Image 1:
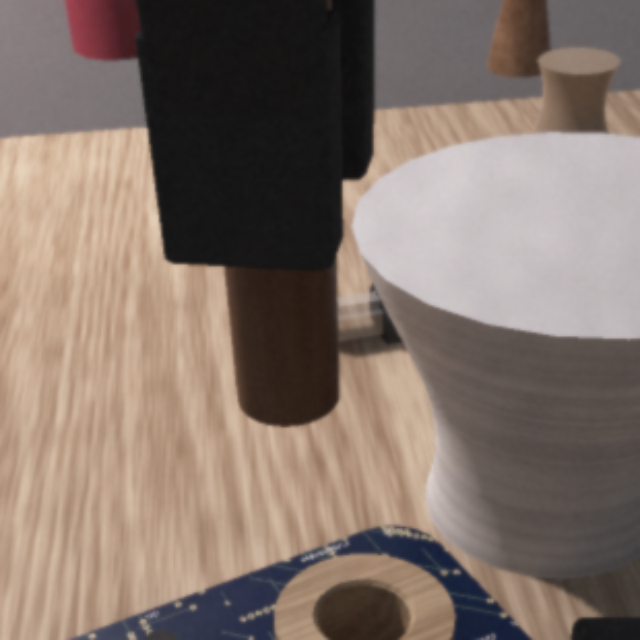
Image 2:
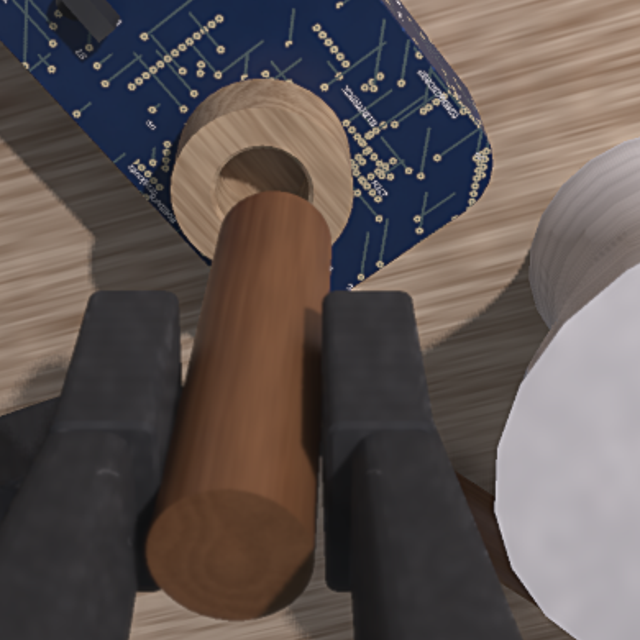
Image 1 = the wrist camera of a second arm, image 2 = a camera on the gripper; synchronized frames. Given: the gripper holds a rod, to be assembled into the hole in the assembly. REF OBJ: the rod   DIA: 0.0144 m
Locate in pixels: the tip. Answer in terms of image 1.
(288,395)
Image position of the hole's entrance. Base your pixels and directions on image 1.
(363,614)
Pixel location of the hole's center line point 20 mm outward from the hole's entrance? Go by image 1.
(363,518)
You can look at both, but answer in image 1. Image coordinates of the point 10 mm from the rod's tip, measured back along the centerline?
(284,334)
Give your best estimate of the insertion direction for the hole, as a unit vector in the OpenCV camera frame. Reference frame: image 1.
[0.05, 0.74, 0.67]
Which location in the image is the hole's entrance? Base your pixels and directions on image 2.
(262,193)
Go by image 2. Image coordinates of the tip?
(275,242)
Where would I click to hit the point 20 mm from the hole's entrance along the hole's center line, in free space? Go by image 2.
(259,251)
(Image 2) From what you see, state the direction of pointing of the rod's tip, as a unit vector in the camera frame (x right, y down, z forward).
[0.05, -0.44, 0.90]
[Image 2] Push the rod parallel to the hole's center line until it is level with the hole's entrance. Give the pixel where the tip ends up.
(278,128)
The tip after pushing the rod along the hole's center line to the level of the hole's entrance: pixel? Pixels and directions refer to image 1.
(299,595)
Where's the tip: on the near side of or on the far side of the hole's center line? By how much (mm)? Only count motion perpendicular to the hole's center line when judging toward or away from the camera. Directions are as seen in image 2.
11.1 mm to the near side
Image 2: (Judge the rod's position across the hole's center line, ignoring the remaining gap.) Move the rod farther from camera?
Yes
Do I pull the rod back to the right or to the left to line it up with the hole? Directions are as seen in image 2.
left
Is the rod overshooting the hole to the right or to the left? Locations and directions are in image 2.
right
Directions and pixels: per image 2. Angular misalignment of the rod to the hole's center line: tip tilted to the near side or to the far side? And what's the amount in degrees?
0°
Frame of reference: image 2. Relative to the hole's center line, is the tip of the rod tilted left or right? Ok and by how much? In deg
3° right
